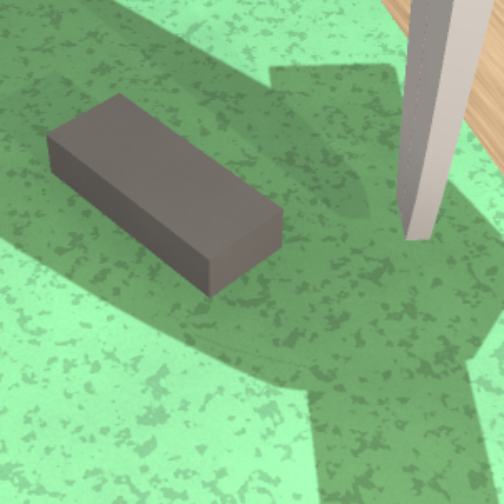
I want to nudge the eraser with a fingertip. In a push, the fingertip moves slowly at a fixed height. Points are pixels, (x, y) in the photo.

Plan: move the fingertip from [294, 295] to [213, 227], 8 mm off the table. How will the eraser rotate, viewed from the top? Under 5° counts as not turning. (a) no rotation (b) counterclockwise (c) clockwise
a
